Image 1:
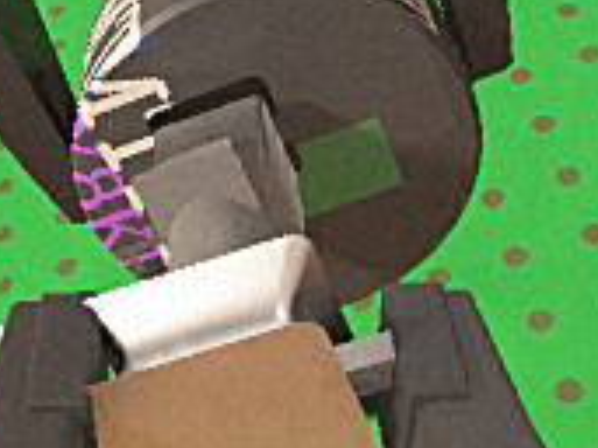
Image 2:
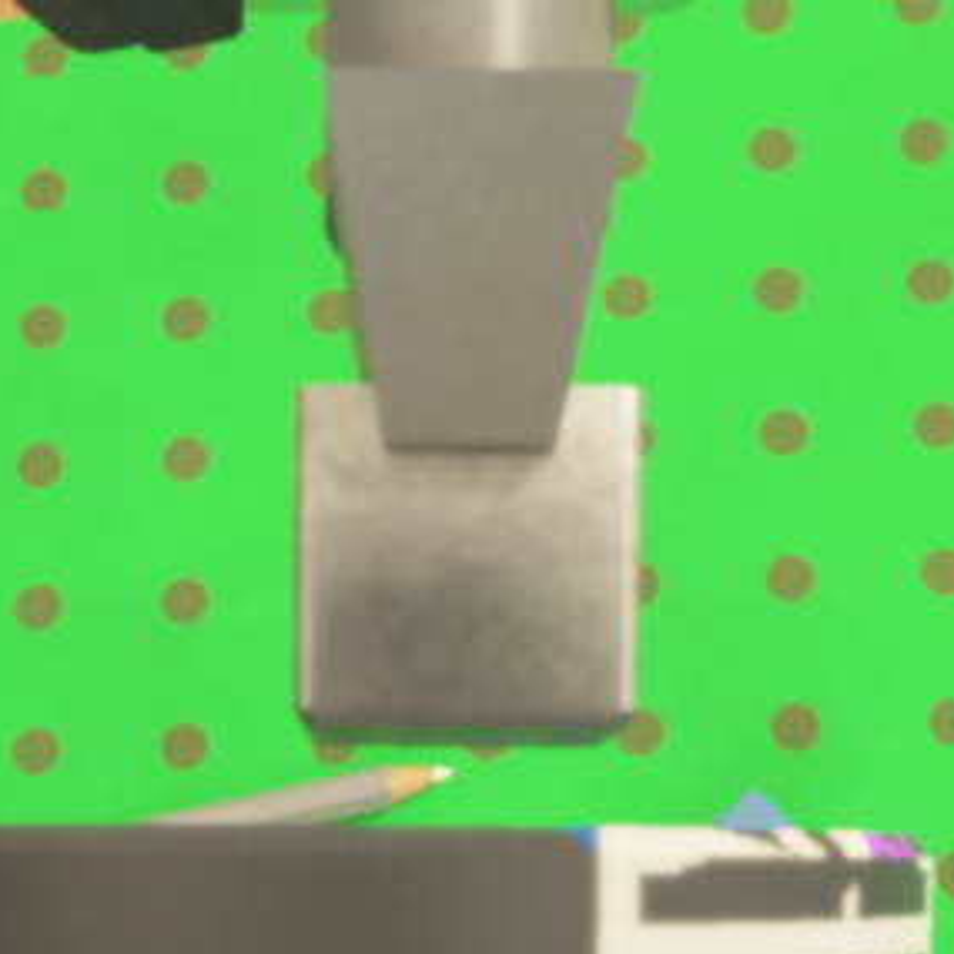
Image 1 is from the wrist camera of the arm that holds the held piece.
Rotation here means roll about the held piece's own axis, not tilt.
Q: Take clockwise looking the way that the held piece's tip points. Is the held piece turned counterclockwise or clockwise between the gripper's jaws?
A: Counterclockwise
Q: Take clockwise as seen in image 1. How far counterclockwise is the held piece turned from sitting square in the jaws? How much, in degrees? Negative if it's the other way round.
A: +20.8
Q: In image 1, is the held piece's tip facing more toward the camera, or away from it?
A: Away
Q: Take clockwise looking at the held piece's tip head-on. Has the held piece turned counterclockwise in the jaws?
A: No
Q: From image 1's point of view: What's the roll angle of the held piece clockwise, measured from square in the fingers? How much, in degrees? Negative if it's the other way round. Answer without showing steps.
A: -20.8
